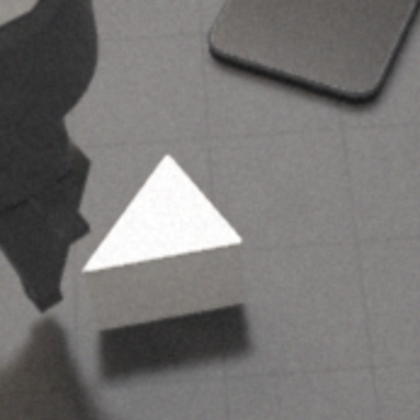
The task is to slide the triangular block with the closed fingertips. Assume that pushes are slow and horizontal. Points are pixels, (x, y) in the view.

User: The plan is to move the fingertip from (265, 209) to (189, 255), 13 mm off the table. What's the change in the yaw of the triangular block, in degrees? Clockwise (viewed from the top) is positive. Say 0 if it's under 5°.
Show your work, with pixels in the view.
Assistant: In the view, it goes mostly left.
The center of mass is at (168, 253). Projected to the push's height, it's at (170, 267).
The push's line passes through the center of mass.
Pushing left, through the center of mass, slides it with almost no turn.
Answer: 0
